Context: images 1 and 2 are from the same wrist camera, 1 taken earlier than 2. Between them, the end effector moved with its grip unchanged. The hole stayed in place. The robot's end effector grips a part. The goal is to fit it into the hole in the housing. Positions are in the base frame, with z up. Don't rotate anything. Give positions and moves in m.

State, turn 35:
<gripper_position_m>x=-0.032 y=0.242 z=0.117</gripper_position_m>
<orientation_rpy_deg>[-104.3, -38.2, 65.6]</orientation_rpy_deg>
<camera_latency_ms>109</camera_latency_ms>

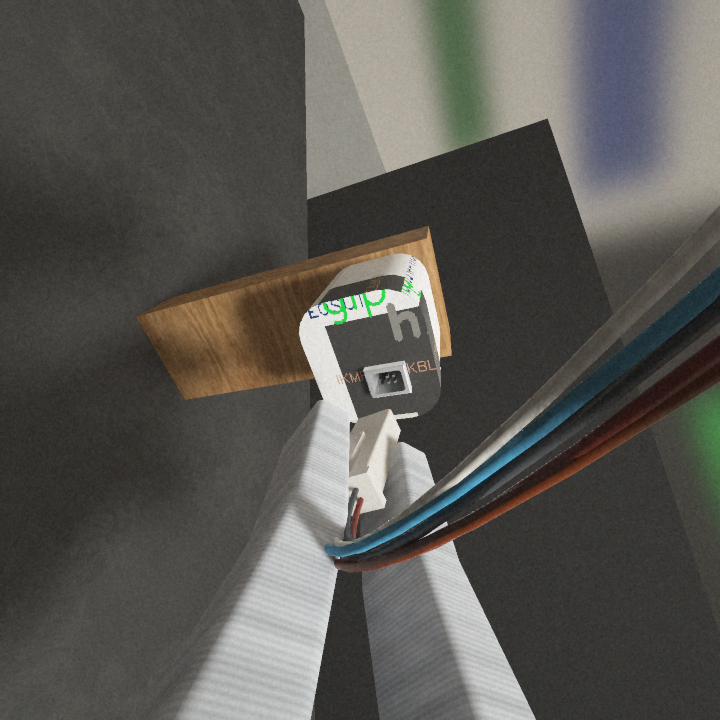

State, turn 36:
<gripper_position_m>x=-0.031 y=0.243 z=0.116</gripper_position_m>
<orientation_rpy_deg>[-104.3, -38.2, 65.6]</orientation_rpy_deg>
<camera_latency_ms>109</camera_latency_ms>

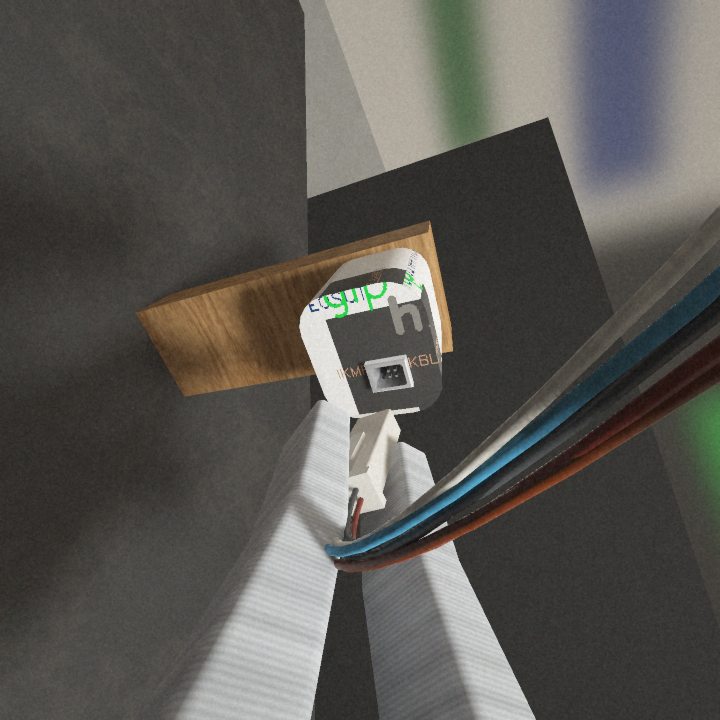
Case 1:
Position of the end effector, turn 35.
x=-0.032 y=0.242 z=0.117

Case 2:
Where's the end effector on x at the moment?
-0.031 m
